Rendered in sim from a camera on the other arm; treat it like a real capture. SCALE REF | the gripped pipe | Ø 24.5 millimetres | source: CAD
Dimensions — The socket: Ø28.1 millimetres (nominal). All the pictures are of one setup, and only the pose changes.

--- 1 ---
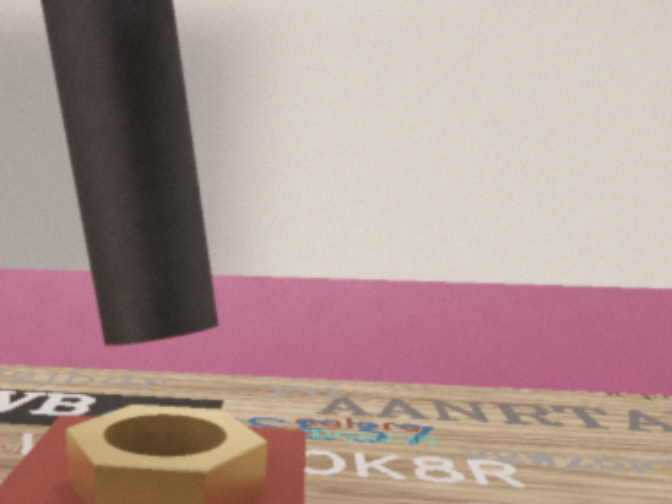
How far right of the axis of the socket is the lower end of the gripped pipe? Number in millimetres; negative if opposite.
-1.0
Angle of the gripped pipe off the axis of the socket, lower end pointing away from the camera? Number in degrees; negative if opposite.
-9
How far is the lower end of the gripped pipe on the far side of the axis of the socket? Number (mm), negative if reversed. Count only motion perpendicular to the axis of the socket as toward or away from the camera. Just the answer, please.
-2.0
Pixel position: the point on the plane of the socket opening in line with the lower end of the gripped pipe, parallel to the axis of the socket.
(160, 437)

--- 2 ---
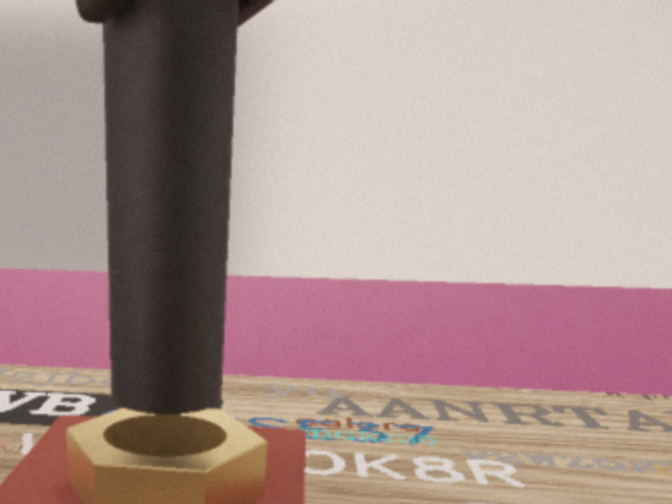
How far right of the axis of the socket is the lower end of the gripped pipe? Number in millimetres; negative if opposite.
+0.2
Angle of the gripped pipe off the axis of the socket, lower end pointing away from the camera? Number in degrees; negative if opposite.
0
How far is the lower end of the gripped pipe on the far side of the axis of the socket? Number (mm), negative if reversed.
-0.2
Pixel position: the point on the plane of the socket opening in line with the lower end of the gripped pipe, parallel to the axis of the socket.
(165, 434)

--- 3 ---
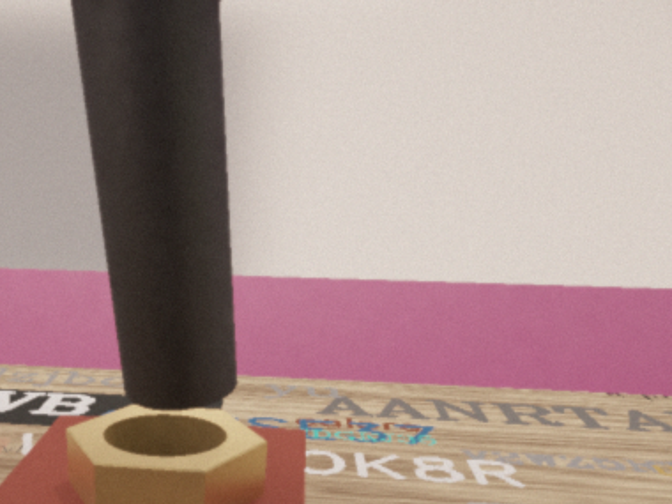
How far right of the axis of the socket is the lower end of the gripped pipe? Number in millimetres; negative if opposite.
+3.3
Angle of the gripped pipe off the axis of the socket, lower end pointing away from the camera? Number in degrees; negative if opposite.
+9
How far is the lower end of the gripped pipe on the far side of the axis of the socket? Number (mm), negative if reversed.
-3.0
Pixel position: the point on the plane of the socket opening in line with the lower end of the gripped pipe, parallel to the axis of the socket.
(179, 438)

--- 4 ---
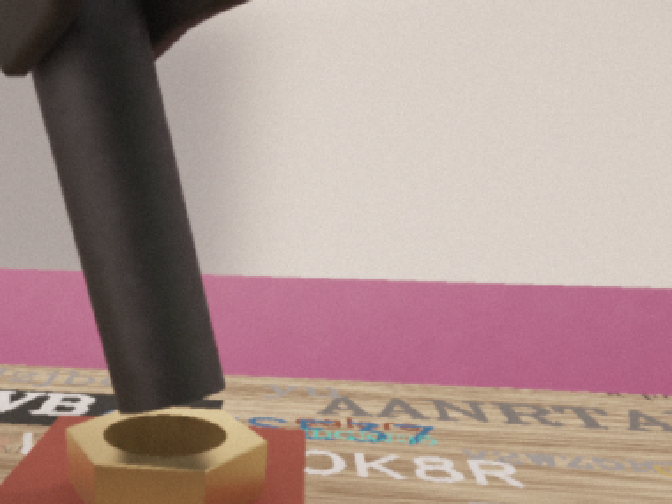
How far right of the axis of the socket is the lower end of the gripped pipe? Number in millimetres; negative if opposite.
+1.5
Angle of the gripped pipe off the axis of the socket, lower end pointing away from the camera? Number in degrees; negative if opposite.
-10
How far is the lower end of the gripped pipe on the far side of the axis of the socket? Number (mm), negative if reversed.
+1.4
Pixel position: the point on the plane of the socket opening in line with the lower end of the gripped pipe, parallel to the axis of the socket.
(171, 431)
